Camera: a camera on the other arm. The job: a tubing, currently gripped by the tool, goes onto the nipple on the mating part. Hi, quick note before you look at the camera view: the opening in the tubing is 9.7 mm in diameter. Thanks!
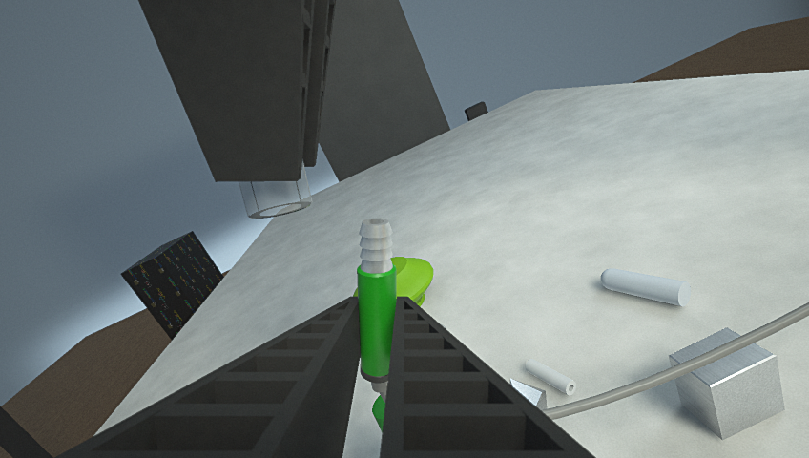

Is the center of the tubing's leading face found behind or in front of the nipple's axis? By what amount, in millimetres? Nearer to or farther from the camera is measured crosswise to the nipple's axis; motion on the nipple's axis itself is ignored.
in front, 11.0 mm

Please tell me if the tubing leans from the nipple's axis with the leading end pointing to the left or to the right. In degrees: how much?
right, 9°

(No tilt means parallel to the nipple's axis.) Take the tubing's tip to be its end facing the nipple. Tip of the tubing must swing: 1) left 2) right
1
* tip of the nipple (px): (375, 221)
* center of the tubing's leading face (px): (281, 209)
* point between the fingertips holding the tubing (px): (271, 172)
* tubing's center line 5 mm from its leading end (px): (275, 188)
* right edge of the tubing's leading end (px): (312, 203)
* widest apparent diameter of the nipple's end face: 26 px
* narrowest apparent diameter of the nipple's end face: 8 px
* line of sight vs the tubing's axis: 80°
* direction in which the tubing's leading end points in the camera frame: [0.16, 0.95, 0.25]
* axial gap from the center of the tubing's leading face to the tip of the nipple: 7.6 mm
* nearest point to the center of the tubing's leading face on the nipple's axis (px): (374, 194)
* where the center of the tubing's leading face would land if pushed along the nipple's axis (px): (284, 240)
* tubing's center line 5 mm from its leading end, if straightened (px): (278, 188)
